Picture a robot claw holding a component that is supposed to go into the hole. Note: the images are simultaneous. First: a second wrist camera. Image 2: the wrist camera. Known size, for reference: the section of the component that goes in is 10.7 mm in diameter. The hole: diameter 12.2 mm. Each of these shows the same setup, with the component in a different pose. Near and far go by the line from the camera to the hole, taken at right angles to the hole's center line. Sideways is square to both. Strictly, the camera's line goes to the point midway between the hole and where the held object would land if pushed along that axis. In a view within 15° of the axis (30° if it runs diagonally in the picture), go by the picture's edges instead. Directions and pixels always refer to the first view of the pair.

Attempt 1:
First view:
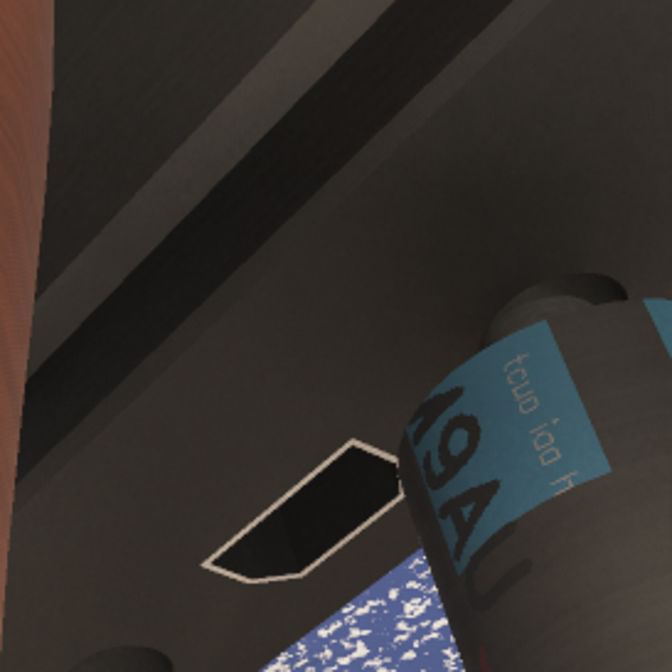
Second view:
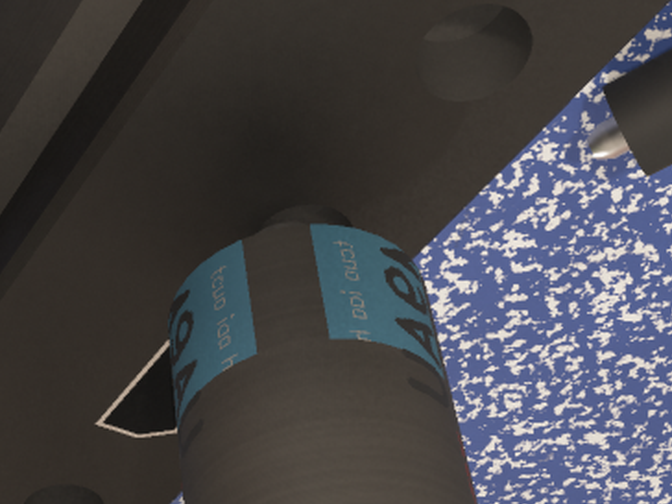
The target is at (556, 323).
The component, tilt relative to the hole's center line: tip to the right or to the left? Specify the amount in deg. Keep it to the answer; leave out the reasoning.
Right, 0.8°
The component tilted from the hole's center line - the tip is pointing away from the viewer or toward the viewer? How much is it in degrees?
Toward, 0.7°
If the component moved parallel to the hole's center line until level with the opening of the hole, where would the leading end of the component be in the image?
(531, 324)
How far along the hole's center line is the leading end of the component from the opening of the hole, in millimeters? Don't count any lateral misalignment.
1.7 mm

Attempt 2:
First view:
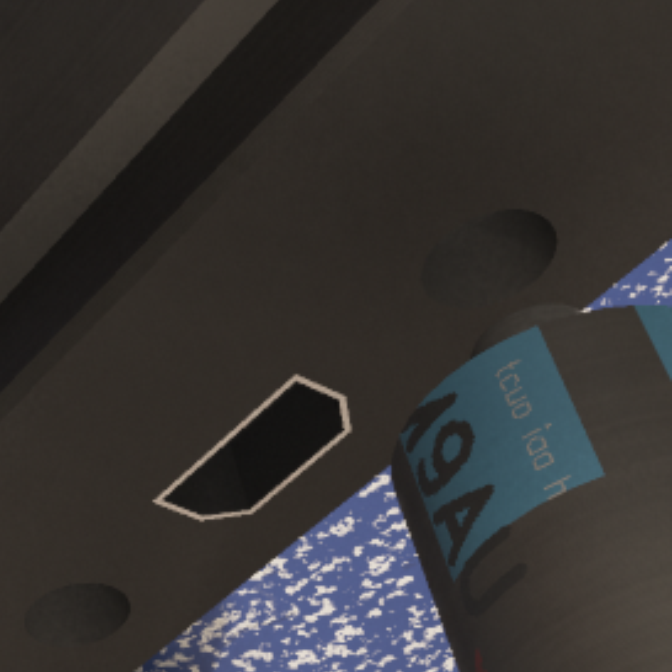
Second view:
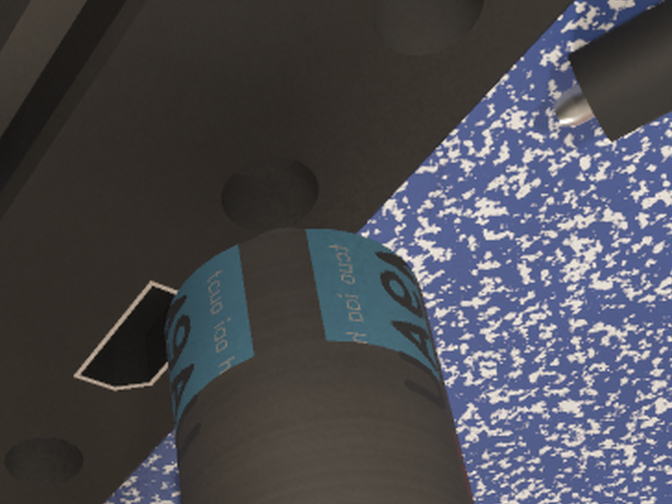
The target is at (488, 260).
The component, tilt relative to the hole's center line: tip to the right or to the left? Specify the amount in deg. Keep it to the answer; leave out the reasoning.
Right, 0.1°
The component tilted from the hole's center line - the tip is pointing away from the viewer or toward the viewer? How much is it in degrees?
Toward, 0.1°
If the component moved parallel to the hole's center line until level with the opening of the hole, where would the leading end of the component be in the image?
(490, 258)
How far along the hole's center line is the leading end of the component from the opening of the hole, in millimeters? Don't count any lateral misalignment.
11.5 mm

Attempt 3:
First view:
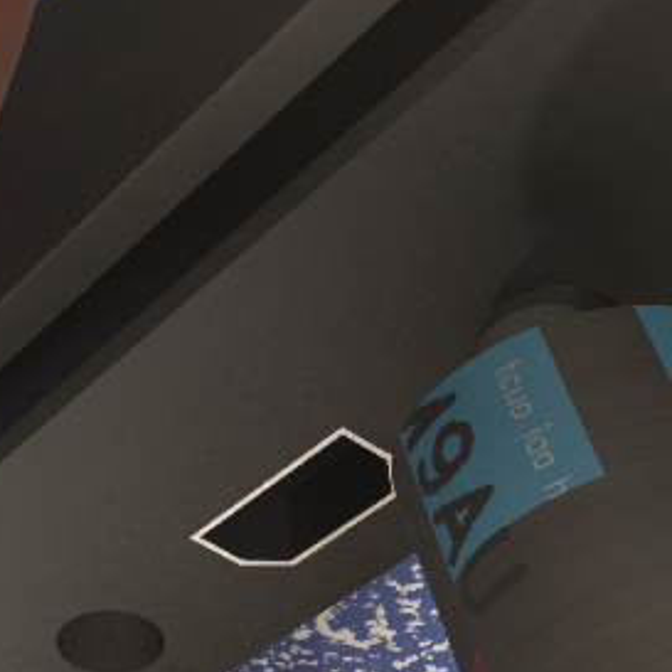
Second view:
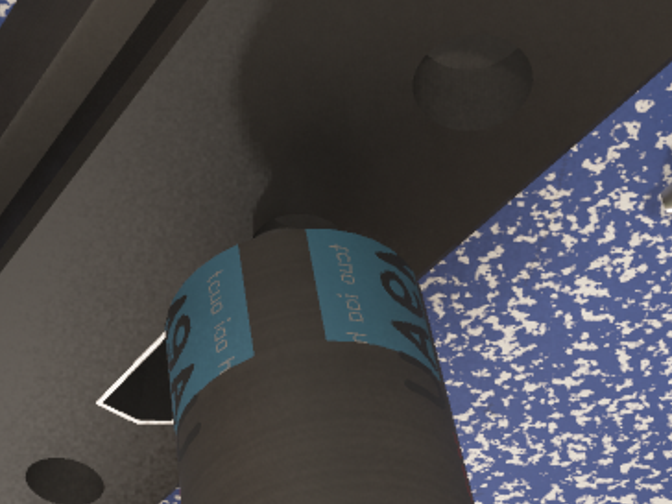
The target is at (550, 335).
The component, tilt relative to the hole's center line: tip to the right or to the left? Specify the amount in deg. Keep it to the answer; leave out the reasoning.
Left, 10.2°
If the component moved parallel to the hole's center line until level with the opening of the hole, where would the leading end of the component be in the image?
(527, 332)
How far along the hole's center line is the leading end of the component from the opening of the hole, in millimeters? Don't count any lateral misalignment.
1.7 mm

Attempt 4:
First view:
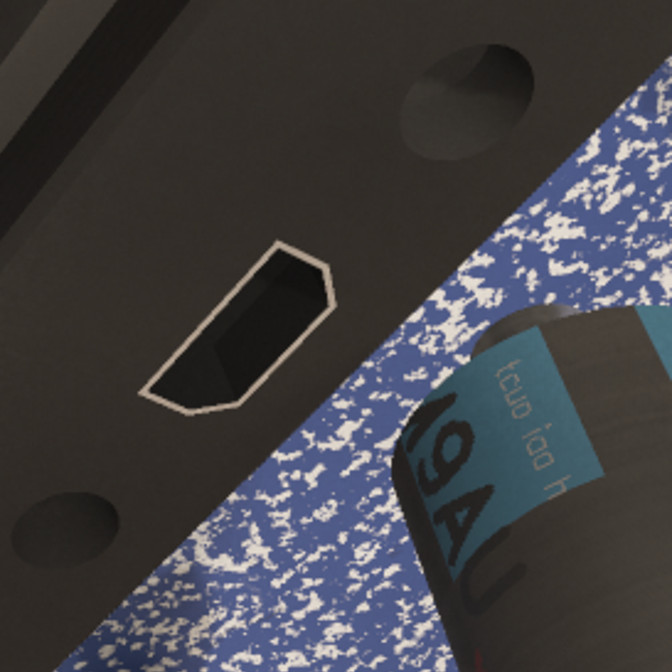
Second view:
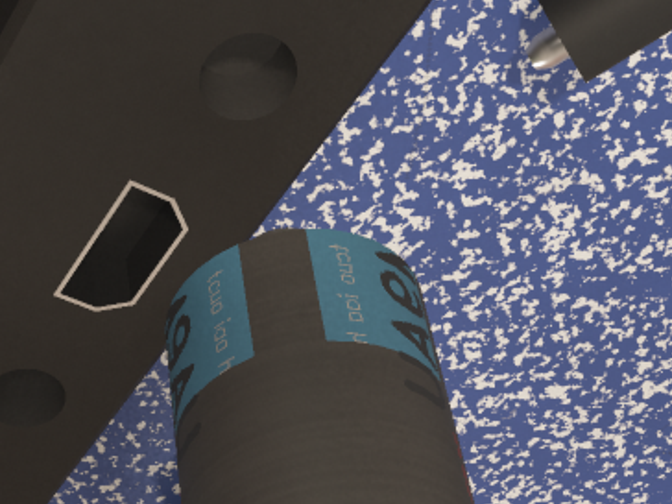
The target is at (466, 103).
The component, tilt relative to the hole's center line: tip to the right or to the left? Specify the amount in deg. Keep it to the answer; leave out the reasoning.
Right, 4.9°
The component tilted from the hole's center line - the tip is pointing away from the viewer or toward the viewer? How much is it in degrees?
Toward, 3.5°
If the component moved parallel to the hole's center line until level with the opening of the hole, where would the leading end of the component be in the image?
(449, 212)
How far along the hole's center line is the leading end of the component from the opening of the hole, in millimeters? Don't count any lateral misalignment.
20.6 mm

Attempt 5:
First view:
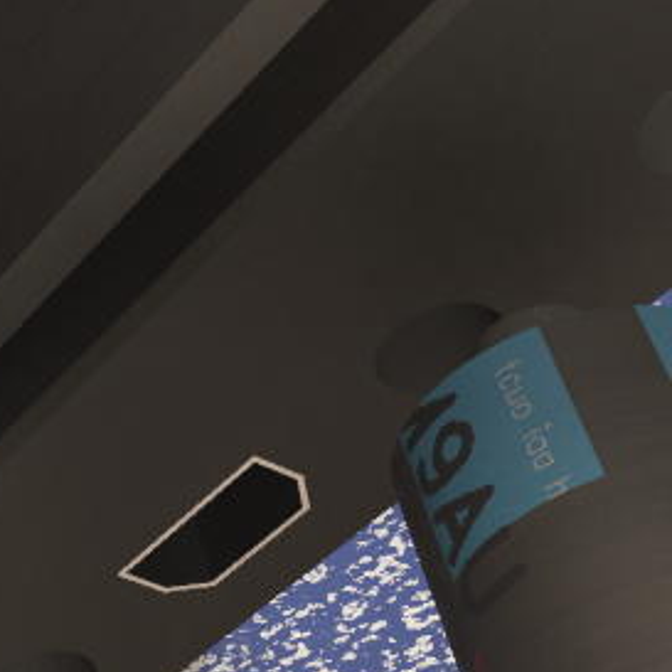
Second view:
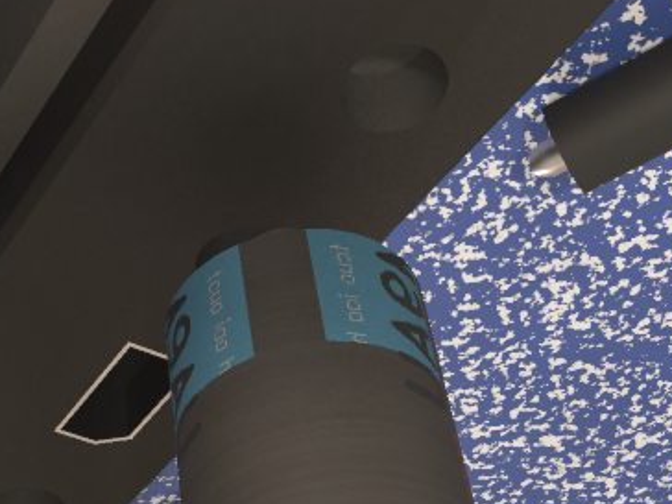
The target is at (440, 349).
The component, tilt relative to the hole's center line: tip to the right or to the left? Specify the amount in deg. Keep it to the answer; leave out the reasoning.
0.0°
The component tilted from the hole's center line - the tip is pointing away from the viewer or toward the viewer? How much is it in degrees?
0.0°
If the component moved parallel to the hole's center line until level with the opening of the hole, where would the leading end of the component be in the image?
(502, 284)
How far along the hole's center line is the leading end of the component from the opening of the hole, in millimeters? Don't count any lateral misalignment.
7.9 mm

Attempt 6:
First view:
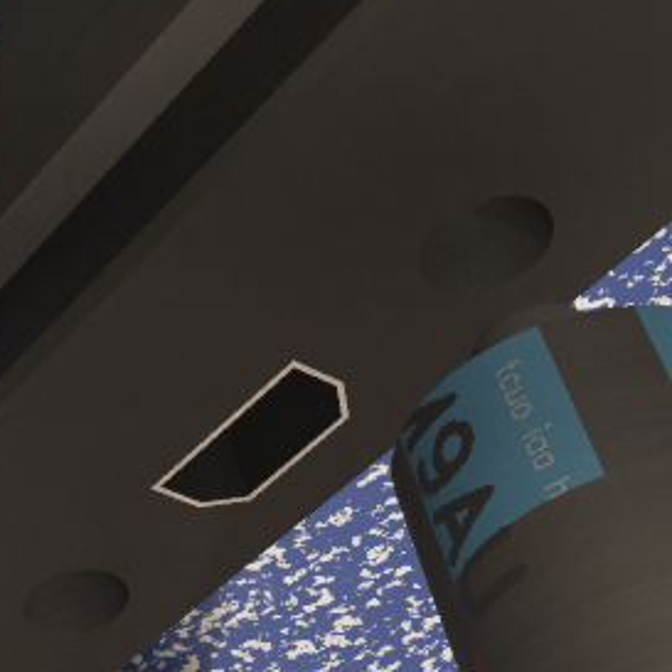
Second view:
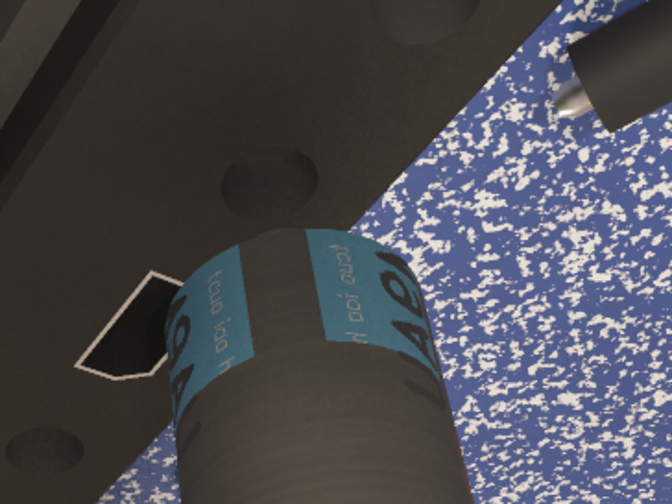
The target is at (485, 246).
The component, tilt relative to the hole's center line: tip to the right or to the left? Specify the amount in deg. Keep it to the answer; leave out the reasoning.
0.0°
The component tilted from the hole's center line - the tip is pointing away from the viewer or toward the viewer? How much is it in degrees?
0.0°
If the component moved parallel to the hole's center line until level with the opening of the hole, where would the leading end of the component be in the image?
(485, 246)
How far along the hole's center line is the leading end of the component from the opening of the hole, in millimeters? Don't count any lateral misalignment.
13.1 mm
